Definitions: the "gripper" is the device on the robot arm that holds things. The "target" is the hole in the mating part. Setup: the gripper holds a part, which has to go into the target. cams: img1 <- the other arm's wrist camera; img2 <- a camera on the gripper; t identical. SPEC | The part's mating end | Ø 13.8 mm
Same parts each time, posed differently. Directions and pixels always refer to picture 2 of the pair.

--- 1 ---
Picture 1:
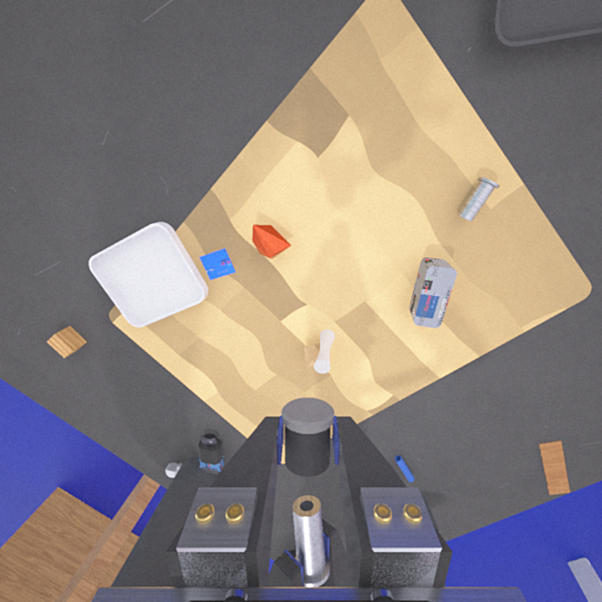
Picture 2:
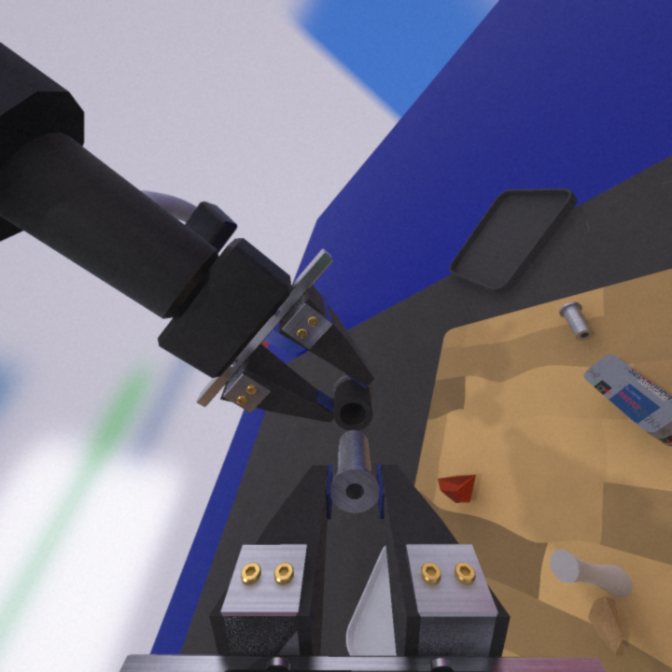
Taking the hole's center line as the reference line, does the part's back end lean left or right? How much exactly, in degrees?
0°
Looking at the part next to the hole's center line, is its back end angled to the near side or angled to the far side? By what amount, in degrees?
Near side, 7°
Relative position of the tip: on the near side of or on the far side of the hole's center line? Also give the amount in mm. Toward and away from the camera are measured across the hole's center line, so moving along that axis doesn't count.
0 mm
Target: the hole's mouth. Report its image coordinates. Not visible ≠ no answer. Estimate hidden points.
[353, 414]

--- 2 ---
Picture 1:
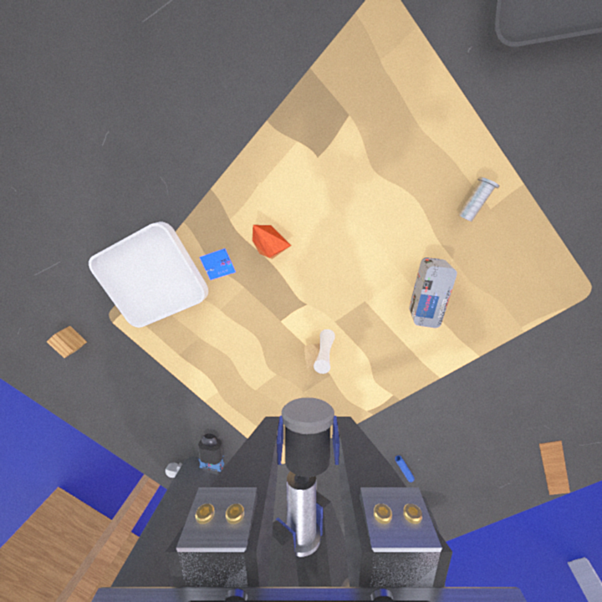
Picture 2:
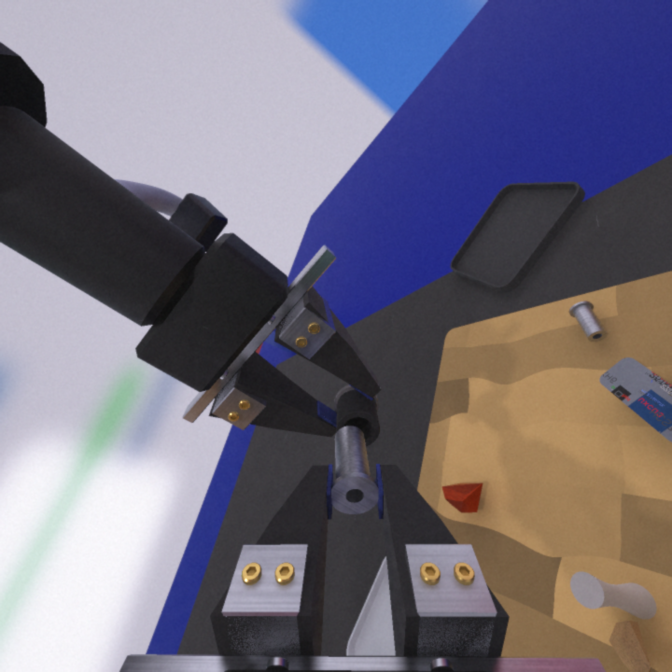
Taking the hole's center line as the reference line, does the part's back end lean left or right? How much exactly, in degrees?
Right, 2°
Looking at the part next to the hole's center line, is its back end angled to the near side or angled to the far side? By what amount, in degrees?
Far side, 1°
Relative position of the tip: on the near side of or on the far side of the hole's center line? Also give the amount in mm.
Near side, 1 mm
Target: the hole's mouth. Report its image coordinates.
[358, 430]

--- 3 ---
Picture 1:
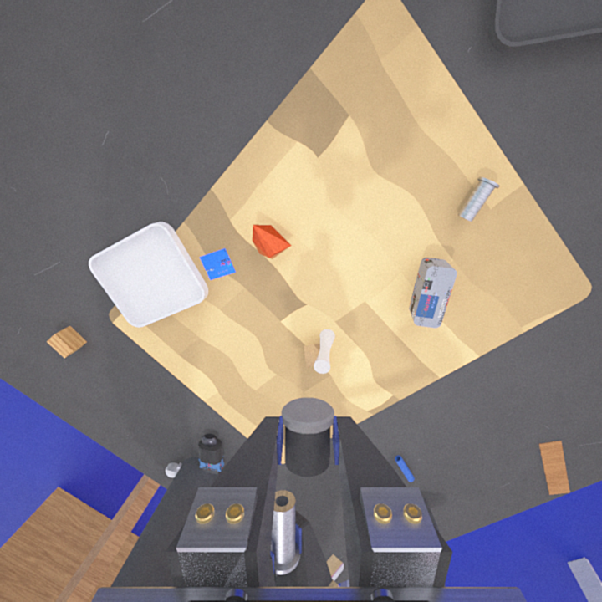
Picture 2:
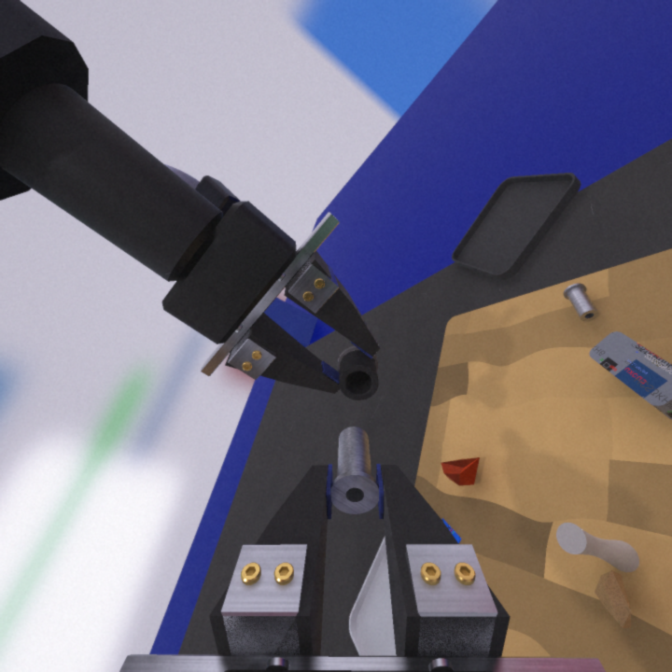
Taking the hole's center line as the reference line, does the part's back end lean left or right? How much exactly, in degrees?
0°
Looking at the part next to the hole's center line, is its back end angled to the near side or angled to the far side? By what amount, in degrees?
0°
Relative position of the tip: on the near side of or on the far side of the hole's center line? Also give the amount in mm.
Far side, 14 mm
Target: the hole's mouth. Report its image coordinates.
[358, 383]

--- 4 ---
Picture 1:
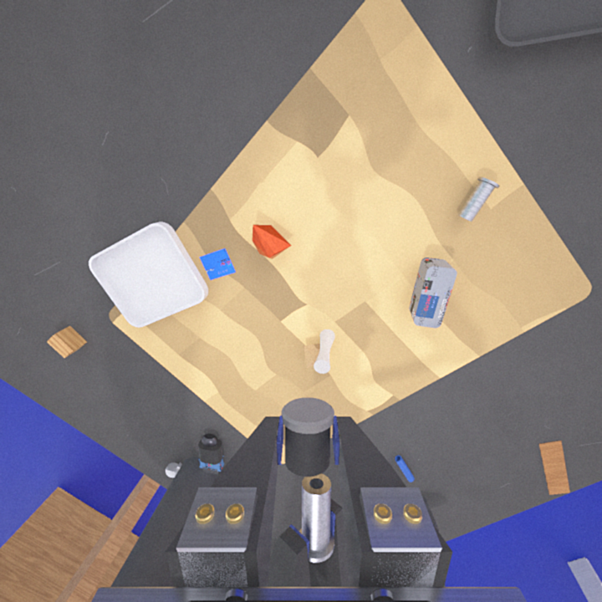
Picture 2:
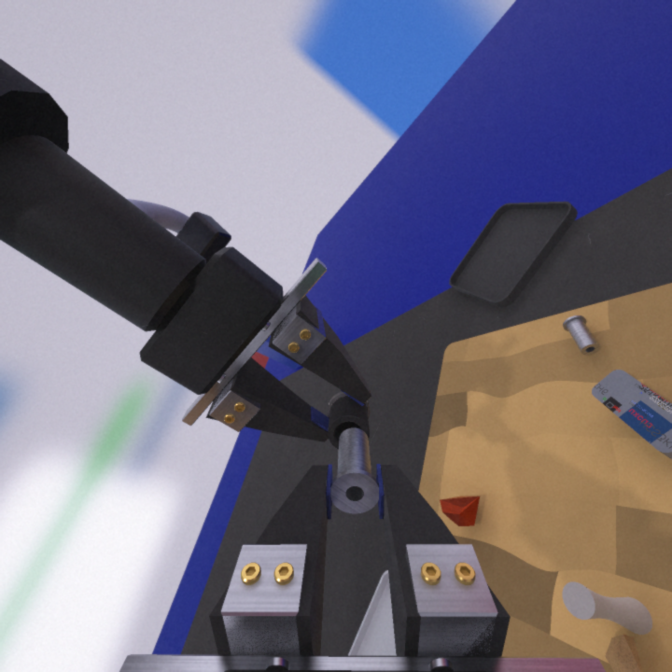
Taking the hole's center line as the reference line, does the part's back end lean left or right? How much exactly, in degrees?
0°
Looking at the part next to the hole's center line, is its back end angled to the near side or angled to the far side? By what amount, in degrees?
0°
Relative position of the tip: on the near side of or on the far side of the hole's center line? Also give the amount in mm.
Near side, 4 mm
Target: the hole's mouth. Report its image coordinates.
[348, 434]

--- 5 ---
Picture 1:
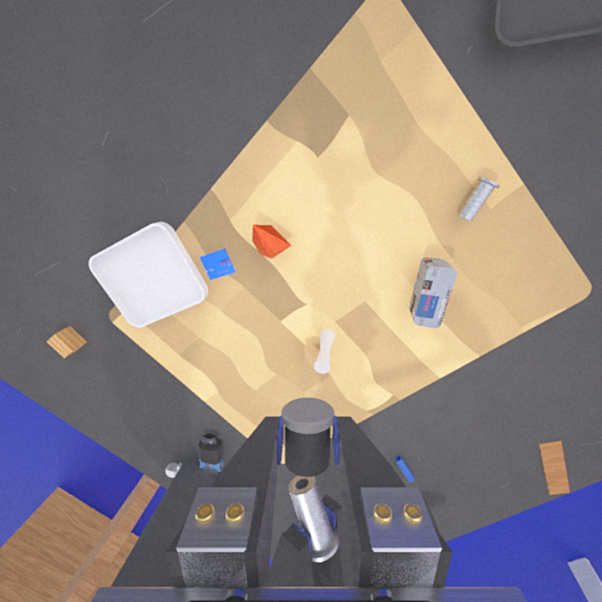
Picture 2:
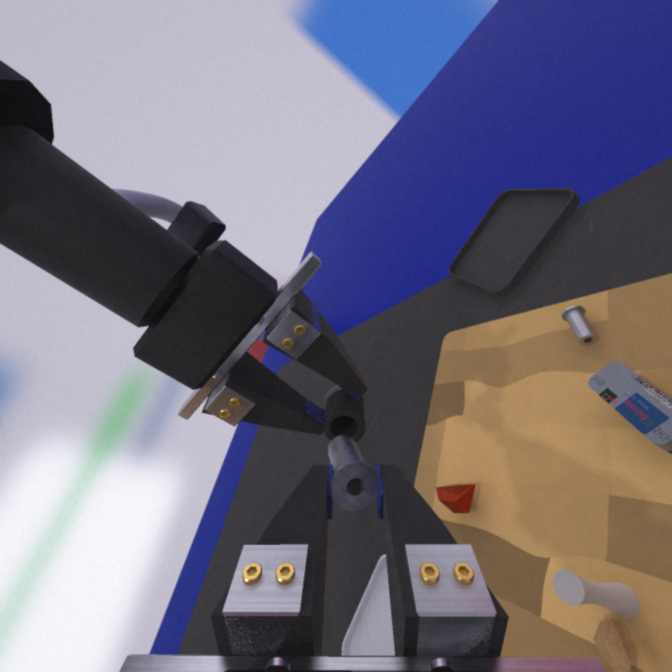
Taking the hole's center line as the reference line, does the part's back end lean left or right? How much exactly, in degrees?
Right, 9°
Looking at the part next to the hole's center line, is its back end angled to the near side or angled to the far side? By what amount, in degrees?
Near side, 15°
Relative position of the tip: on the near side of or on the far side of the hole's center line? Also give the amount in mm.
Far side, 3 mm
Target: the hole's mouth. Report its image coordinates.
[344, 428]

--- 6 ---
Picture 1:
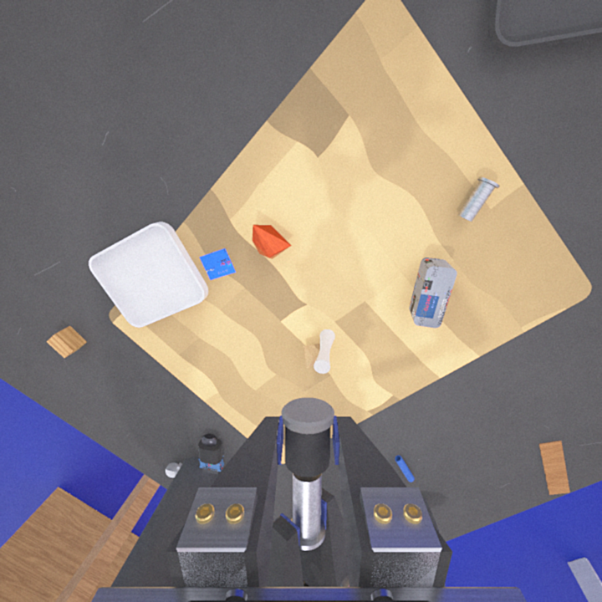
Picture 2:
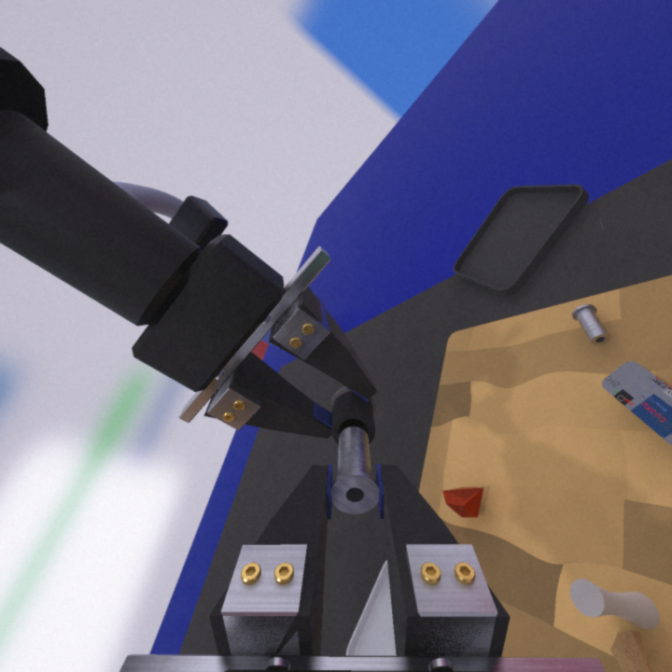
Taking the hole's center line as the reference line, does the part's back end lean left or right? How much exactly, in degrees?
0°
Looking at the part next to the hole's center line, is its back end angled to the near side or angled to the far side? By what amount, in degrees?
0°
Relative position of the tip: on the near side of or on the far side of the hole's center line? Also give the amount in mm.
0 mm
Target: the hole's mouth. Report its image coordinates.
[353, 432]
